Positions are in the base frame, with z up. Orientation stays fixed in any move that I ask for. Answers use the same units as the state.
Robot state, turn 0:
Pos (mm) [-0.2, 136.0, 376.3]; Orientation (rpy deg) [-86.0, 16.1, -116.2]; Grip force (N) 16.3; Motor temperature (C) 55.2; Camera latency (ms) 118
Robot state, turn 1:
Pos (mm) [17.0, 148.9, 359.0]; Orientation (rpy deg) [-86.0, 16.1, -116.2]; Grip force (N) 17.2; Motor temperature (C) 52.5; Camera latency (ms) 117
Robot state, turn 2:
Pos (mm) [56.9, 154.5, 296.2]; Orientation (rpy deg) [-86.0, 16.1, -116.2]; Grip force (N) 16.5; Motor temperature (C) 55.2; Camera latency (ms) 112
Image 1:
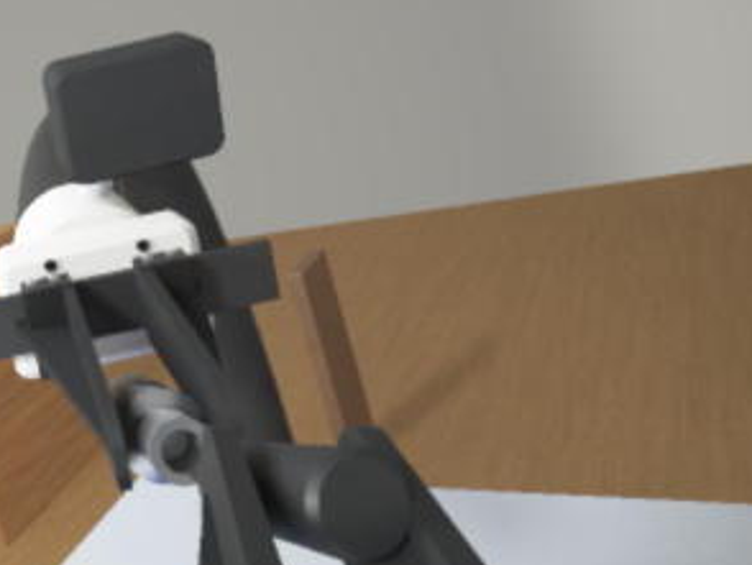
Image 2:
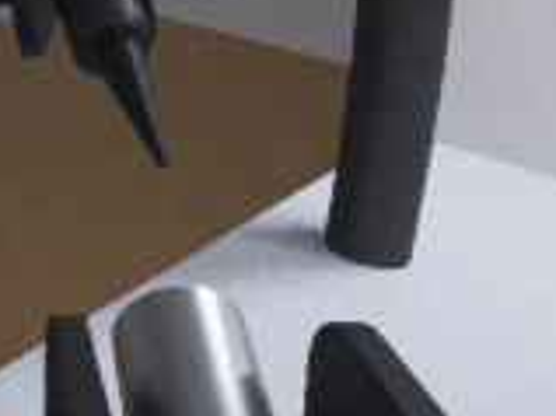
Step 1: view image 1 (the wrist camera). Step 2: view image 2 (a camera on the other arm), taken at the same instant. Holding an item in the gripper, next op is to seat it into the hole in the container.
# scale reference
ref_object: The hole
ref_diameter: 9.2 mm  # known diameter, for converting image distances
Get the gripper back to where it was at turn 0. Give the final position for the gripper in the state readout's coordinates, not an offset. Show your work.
Now at [56.9, 154.5, 296.2]
Move by [-57.1, -18.5, 80.1]
x: 56.9 - 57.1 = -0.2
y: 154.5 - 18.5 = 136.0
z: 296.2 + 80.1 = 376.3
So: [-0.2, 136.0, 376.3]
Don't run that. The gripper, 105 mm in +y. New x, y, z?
[56.9, 259.5, 296.2]
